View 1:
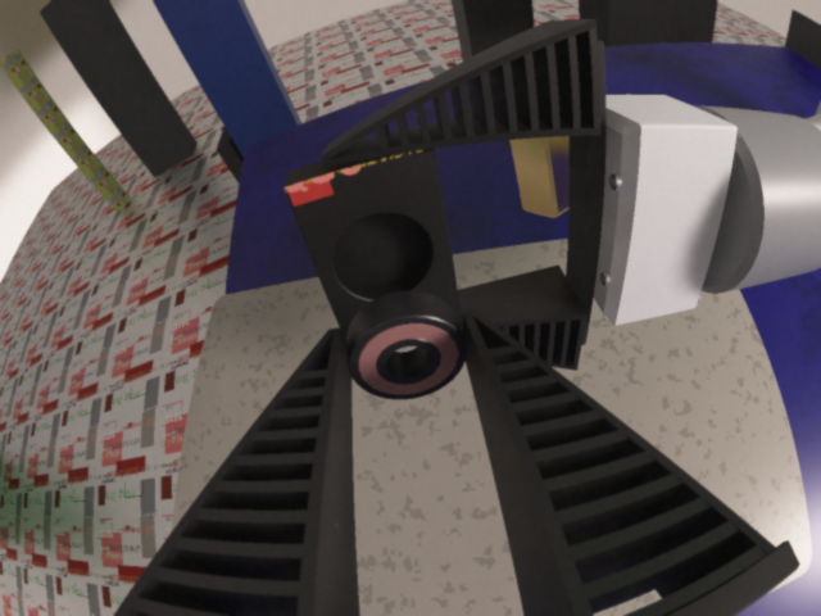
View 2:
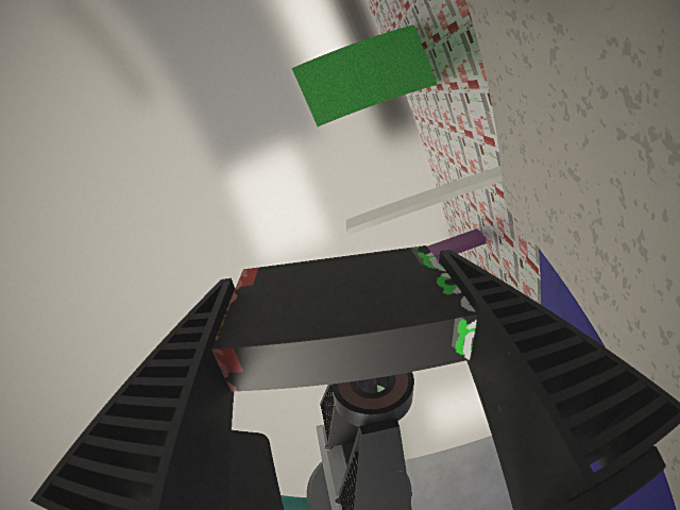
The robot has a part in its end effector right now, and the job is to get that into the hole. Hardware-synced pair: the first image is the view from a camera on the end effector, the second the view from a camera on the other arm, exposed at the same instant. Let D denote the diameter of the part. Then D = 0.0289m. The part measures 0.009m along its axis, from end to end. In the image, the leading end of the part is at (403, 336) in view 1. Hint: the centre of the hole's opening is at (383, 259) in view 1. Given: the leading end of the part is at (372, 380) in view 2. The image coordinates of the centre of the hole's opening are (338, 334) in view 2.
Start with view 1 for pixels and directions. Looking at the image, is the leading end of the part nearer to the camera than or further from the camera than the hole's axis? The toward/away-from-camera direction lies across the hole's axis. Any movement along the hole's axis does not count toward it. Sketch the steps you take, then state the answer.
View 1: leading end at (403, 336), hole at (383, 259)
View 2: leading end at (372, 380), hole at (338, 334)
Let g be the gap along the axis, d the offset away from view 1's camera, and s the offset to the right in view 1
s ≈ -0.4 mm
In view 1 it looks 20.3 mm out along the axis: 0.52 g + 0.85 d = 20.3
In view 2 it looks 18.1 mm out along the axis: 0.77 g + 0.01 d + 0.64 s = 18.1
Solving: g = 23.7 mm, d = 9.4 mm
So: Further
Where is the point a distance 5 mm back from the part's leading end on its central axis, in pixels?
(406, 350)
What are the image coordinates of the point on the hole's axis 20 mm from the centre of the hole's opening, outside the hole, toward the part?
(395, 300)
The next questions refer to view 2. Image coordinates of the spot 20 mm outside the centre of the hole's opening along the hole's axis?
(345, 378)
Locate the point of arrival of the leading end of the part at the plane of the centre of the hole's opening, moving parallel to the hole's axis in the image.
(369, 329)
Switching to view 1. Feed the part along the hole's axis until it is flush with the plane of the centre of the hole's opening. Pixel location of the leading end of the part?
(389, 285)
